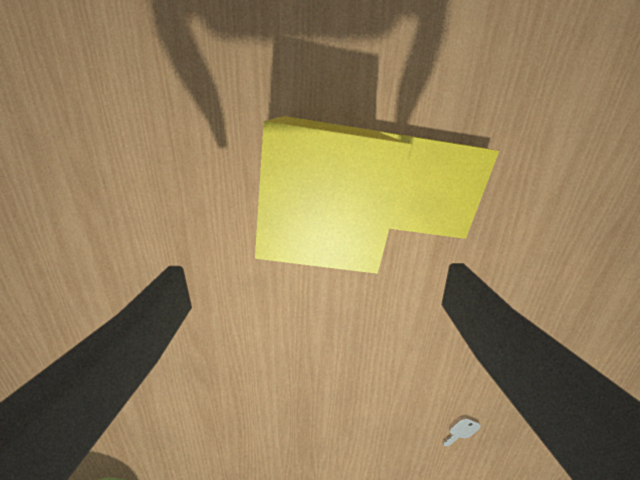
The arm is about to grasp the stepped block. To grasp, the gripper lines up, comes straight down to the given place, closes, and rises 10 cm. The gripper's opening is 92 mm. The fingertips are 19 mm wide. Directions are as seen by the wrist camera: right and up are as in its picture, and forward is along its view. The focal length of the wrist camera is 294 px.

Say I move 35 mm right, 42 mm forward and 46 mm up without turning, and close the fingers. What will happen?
A finger hits the stepped block on the way in.

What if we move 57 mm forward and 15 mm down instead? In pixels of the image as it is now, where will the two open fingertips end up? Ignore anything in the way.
[234, 299] and [401, 297]

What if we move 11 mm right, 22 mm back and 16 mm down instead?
[192, 356] and [516, 352]

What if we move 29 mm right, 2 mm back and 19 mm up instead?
[267, 236] and [527, 234]

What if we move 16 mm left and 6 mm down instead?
[143, 304] and [400, 301]

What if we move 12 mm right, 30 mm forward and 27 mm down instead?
[242, 337] and [442, 334]

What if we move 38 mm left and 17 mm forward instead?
[113, 281] and [336, 279]

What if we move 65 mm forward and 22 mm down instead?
[238, 307] and [397, 306]
